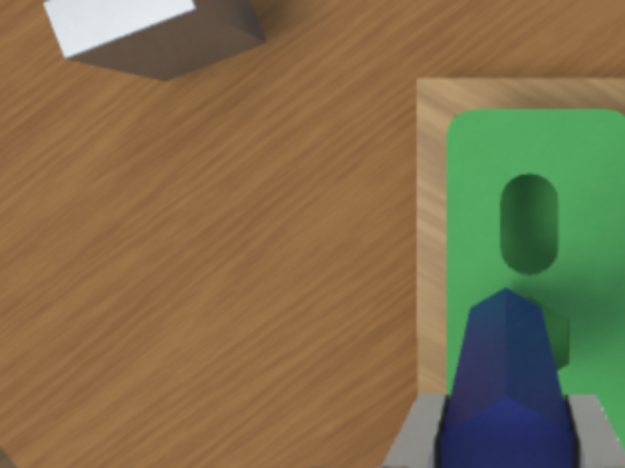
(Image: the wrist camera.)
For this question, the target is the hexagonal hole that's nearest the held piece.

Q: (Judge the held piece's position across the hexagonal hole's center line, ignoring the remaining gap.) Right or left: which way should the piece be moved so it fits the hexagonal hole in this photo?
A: right

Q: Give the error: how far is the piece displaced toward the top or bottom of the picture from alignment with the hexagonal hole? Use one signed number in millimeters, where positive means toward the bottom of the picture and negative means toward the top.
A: -8.2 mm

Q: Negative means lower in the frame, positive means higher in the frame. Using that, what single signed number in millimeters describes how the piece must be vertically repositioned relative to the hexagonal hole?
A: -8.2 mm
